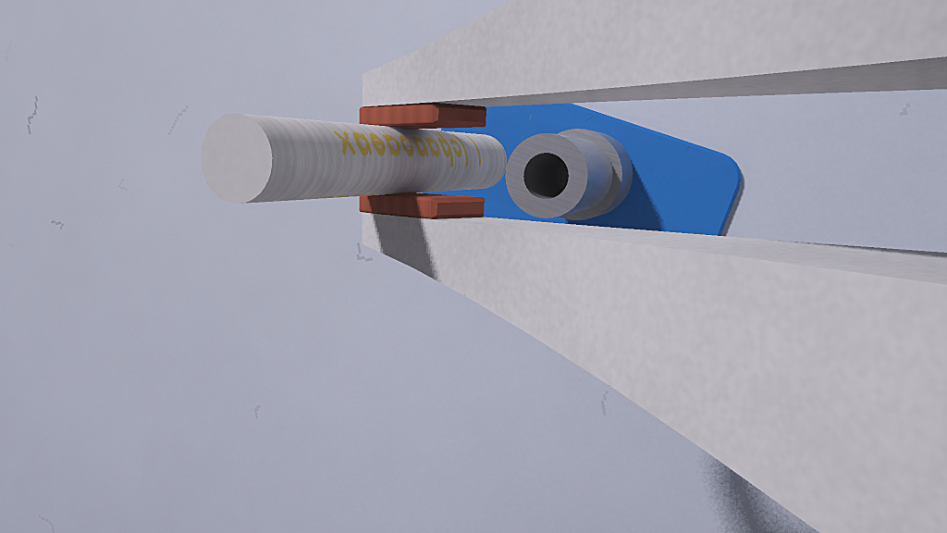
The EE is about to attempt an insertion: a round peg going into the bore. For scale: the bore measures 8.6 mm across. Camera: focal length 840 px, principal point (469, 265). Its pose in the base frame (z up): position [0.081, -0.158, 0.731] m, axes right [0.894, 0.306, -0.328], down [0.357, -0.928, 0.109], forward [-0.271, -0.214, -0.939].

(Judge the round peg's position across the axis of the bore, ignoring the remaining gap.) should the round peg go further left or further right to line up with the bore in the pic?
further right
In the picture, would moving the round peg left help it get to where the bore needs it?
No
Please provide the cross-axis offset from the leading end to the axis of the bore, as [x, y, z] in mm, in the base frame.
[3.1, -1.5, 0.0]
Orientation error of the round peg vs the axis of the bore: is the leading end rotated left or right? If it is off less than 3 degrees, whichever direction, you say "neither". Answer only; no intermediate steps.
right
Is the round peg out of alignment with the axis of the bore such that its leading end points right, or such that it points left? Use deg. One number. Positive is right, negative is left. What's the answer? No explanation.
+5.1
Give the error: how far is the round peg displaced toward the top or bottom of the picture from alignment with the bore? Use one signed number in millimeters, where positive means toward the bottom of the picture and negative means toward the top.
-2 mm
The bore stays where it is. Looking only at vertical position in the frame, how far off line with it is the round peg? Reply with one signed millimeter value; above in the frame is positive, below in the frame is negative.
+2 mm
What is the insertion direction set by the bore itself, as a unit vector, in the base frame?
[0.00, 0.00, -1.00]
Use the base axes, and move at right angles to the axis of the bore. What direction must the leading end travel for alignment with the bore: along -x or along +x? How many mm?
3 mm +x
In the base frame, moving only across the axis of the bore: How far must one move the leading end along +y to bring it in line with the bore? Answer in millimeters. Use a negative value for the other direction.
-1
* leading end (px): (482, 161)
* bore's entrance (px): (545, 175)
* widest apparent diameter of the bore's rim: 46 px
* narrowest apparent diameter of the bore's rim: 45 px
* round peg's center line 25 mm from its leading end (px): (402, 160)
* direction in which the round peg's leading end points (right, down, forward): [0.41, -0.11, 0.91]
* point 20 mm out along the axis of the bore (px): (516, 177)
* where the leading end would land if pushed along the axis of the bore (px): (533, 162)
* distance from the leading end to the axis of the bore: 3 mm
